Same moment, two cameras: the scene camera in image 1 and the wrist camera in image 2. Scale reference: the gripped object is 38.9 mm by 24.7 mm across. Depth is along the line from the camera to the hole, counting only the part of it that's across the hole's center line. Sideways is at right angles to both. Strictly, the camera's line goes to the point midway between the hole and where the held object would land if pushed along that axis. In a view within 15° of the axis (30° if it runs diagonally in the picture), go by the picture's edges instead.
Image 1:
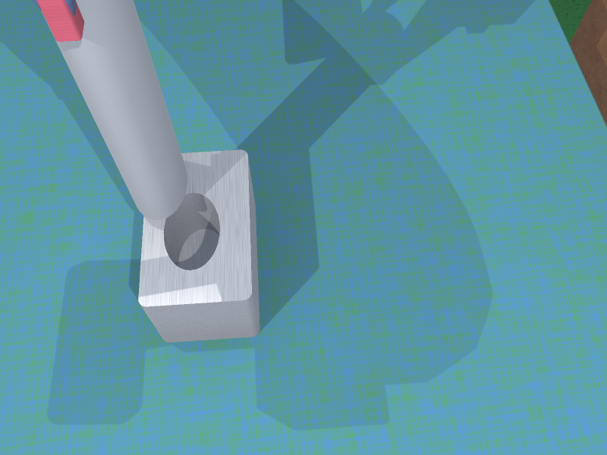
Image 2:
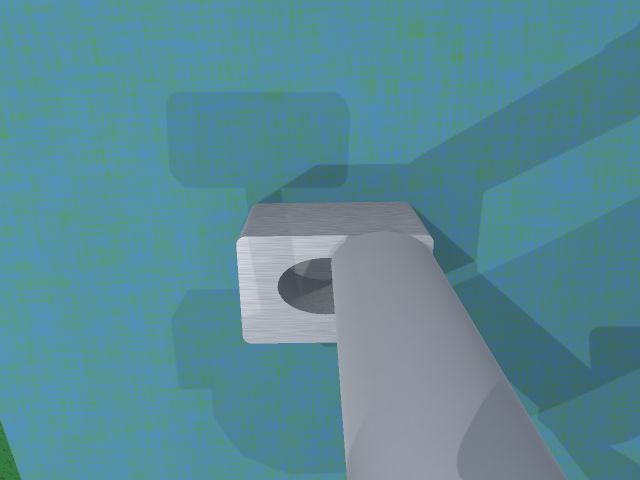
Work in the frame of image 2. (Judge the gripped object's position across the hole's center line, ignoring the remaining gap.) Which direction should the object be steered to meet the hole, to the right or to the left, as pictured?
It should be steered to the left.
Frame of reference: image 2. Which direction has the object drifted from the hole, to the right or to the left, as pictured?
It has drifted to the right.
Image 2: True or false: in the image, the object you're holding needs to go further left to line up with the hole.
True
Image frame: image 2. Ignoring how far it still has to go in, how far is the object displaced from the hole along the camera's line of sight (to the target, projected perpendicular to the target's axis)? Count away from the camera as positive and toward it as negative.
-9.7 mm
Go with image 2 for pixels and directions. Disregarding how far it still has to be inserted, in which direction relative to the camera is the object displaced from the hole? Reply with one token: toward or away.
toward
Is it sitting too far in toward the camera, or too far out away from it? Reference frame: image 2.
Too far in toward the camera
